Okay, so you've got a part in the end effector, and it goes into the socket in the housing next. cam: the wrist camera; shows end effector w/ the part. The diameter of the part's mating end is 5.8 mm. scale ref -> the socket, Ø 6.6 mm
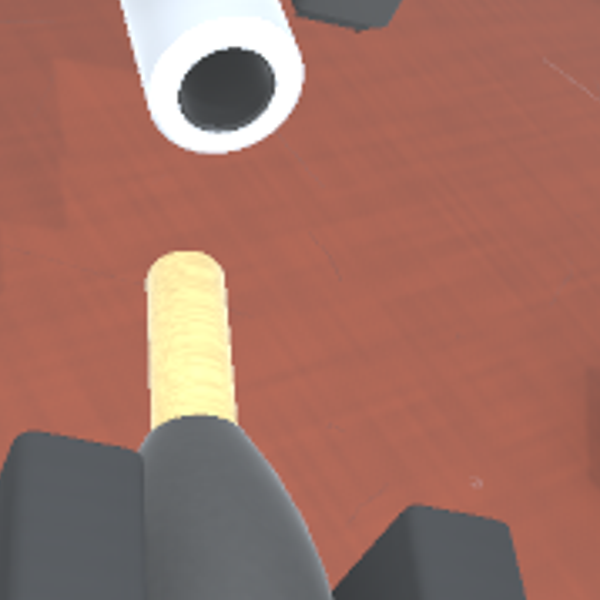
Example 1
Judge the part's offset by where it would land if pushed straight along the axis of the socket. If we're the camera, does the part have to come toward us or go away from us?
toward us

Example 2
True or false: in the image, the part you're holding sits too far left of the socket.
True

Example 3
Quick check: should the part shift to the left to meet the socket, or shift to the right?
It should shift to the right.

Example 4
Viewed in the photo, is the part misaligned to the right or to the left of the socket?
Left

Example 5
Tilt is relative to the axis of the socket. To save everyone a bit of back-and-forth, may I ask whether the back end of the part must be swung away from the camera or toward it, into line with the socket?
Away

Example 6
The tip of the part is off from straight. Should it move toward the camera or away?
toward

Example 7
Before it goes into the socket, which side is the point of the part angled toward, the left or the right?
It's angled toward the right.

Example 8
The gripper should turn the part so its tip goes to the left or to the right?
So the tip goes to the left.
